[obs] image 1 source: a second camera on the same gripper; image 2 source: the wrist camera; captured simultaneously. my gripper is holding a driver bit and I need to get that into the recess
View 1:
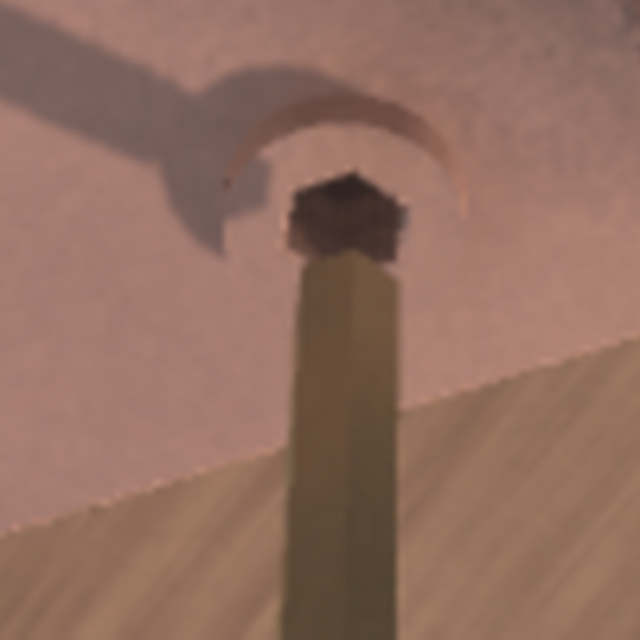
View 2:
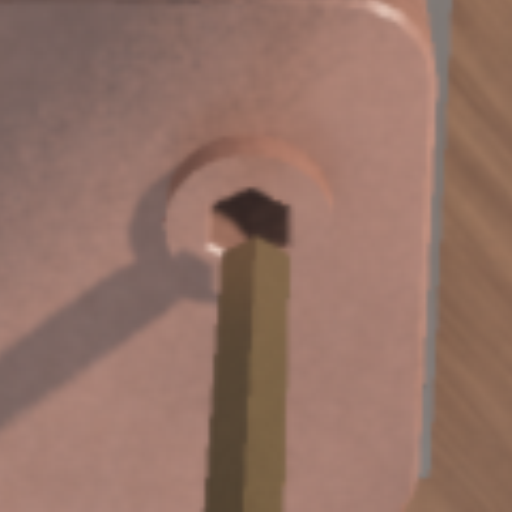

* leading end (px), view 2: (255, 267)
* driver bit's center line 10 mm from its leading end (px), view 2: (250, 376)
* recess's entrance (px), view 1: (344, 229)
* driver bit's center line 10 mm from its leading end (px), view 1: (341, 446)
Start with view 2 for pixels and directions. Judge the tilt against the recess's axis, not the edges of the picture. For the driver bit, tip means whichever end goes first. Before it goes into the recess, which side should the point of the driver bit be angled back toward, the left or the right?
It should be angled back toward the left.
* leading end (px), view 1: (346, 293)
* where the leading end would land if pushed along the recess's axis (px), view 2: (255, 227)
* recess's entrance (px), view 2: (249, 227)
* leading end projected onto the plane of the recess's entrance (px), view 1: (348, 235)
